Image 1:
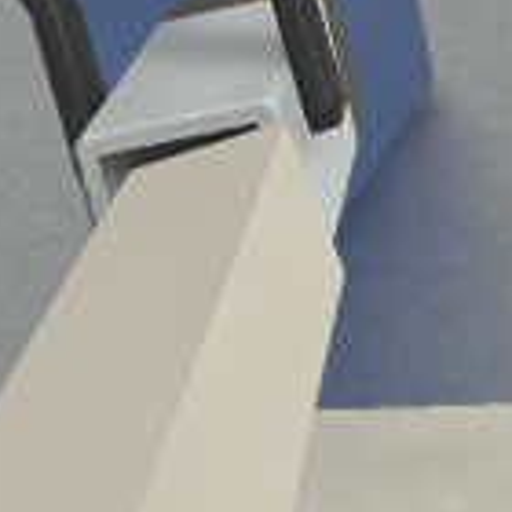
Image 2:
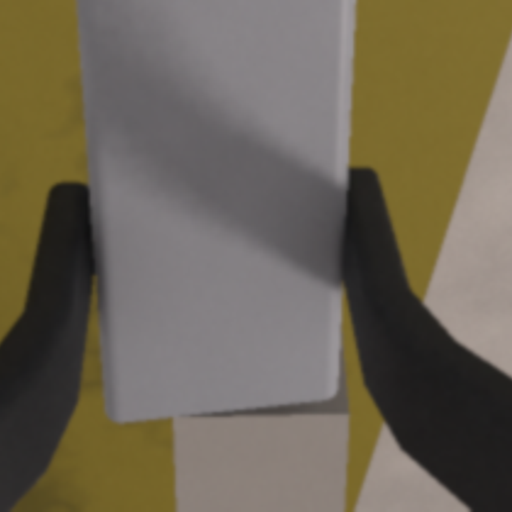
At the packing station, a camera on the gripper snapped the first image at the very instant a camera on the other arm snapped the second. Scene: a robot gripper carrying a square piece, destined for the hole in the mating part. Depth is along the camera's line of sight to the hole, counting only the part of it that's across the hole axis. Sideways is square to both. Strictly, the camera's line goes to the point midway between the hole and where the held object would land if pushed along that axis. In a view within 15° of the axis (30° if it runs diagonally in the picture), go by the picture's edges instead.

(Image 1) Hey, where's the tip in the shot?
(236, 222)
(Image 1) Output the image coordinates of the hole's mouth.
(197, 217)
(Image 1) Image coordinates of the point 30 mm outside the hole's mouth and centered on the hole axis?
(136, 353)
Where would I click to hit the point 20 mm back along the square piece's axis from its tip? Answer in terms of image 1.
(202, 309)
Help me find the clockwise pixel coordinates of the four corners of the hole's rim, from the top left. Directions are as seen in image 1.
(96, 156), (257, 122), (299, 279), (139, 309)
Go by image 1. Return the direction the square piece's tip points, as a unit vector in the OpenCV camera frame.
[0.17, -0.26, 0.95]
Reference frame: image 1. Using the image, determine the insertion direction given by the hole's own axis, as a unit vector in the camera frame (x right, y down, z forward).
[0.17, -0.26, 0.95]
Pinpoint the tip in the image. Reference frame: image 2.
(260, 346)
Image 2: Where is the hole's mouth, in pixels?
(213, 324)
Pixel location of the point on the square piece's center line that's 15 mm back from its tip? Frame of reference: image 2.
(259, 462)
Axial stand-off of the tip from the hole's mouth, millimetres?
3.3 mm
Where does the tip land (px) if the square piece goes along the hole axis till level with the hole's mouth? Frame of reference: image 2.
(260, 318)
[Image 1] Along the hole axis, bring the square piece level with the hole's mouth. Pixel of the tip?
(241, 209)
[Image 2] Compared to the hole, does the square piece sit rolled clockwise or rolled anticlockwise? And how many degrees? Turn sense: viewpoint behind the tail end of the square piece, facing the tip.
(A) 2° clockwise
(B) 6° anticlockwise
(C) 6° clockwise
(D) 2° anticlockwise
B
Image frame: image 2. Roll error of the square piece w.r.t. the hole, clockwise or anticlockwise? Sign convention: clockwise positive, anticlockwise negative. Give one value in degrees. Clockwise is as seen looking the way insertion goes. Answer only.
-6
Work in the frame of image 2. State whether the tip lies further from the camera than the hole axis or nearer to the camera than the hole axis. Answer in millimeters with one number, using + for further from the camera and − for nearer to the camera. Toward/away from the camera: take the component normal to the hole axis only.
+0.5
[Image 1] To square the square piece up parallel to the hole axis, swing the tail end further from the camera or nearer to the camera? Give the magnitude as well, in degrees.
0°
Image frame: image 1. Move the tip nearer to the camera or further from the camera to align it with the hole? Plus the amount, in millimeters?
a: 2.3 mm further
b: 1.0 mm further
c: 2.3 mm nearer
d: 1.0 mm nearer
a
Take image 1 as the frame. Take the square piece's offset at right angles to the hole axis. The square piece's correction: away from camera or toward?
Away from the camera.
